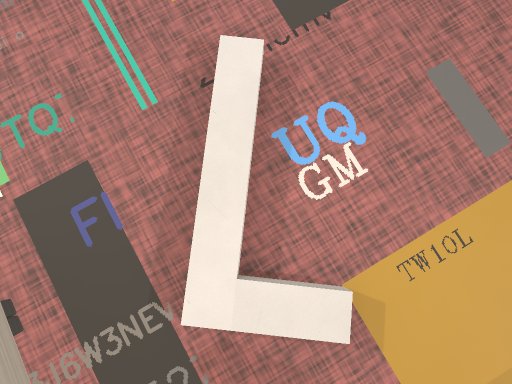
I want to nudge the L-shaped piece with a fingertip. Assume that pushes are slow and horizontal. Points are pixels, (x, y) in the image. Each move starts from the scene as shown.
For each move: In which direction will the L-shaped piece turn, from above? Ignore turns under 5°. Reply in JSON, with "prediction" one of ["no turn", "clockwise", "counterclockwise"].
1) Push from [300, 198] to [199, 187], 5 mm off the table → {"prediction": "counterclockwise"}
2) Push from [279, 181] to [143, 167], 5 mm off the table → {"prediction": "counterclockwise"}
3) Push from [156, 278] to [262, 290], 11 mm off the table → {"prediction": "counterclockwise"}
